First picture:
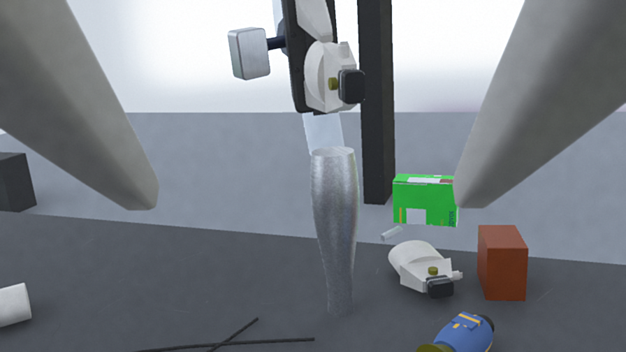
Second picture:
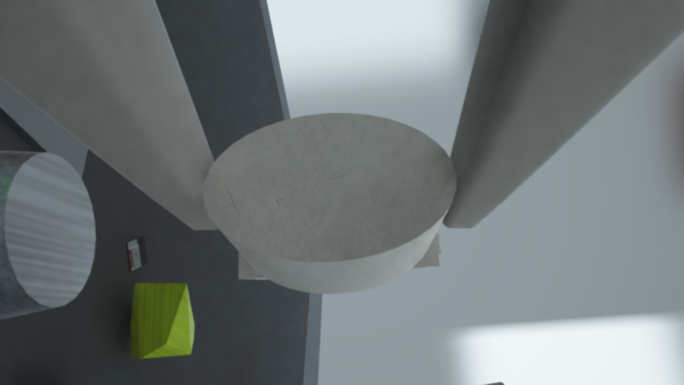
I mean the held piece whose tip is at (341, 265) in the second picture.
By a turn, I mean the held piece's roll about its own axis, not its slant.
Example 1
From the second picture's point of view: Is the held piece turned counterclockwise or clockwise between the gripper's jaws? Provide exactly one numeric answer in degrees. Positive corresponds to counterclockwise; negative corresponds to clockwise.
+3
